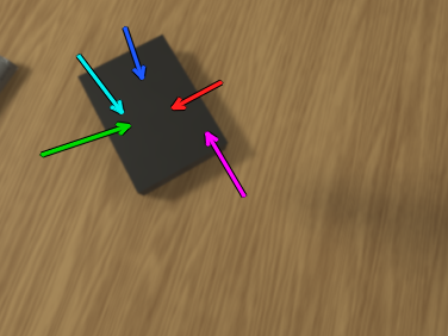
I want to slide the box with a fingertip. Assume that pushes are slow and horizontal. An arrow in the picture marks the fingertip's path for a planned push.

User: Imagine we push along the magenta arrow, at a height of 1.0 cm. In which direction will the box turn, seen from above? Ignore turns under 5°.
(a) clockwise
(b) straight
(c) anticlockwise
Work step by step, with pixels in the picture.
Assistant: The push goes from [243, 195] to [207, 133].
In the picture, it goes mostly up.
The center of mass is at [153, 114].
The push's line passes right of the center of mass.
Pushing up, right of the center of mass, turns it counterclockwise.
Answer: c
